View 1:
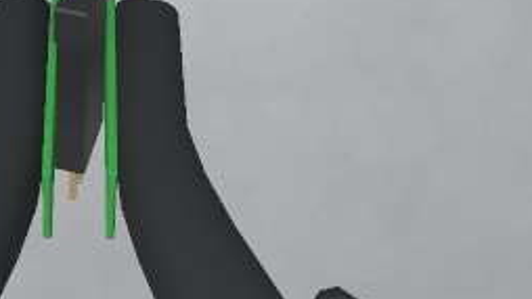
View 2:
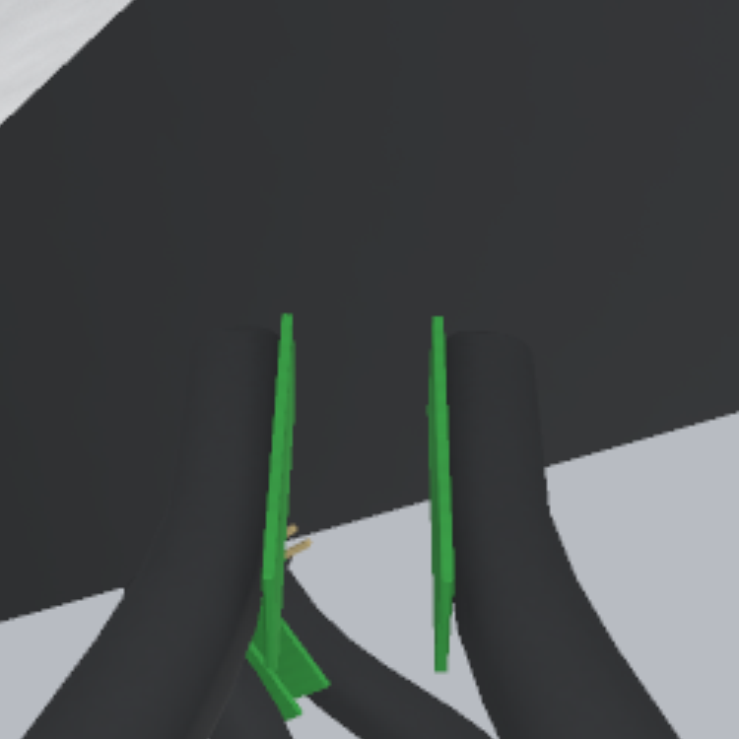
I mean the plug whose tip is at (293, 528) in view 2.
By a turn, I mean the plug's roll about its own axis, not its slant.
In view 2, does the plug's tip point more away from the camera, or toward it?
toward
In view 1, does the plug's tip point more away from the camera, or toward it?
away
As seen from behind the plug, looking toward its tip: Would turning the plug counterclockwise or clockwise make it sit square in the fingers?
counterclockwise
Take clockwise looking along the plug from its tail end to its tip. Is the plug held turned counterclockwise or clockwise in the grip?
clockwise
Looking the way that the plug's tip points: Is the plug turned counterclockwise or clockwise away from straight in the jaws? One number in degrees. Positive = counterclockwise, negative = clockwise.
-14
